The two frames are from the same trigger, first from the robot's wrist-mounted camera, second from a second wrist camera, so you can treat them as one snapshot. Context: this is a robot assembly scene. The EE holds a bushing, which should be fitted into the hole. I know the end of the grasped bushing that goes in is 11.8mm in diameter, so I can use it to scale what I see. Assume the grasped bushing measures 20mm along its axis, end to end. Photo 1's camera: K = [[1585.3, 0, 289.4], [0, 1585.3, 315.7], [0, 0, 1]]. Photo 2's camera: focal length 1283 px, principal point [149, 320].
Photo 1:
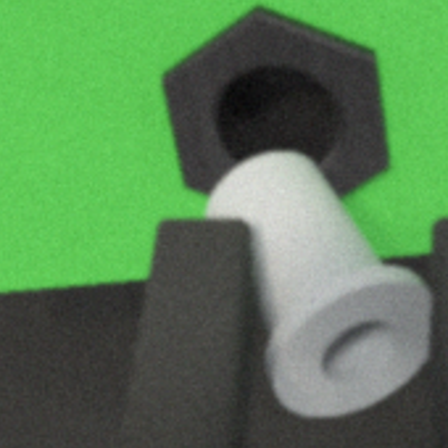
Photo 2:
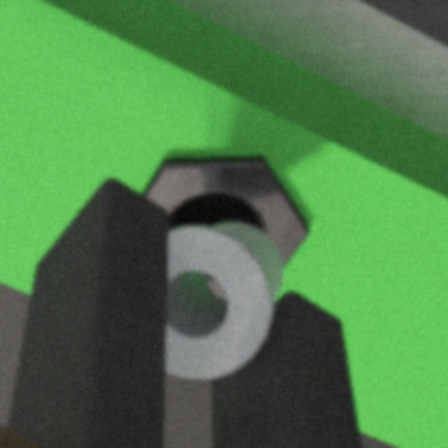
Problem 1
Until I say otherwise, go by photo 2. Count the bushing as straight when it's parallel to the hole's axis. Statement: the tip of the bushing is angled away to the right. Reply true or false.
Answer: true
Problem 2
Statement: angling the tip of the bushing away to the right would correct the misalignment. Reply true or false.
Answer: false
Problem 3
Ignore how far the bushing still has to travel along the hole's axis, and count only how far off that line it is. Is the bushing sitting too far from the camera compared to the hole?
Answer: No
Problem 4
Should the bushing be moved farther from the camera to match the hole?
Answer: Yes
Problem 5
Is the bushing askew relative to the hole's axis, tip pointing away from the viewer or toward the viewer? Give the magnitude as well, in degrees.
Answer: Away, 27 deg
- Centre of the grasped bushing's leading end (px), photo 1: [263, 202]
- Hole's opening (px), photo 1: [276, 126]
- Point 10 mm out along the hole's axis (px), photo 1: [268, 178]
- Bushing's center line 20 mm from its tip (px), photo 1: [356, 347]
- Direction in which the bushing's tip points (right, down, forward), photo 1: [-0.41, -0.67, 0.62]
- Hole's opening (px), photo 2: [214, 237]
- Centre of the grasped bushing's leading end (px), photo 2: [234, 271]
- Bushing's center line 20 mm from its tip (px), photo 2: [195, 303]
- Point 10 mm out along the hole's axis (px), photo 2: [217, 284]
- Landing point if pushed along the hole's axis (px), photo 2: [230, 225]
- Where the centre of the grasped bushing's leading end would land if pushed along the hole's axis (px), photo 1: [271, 150]
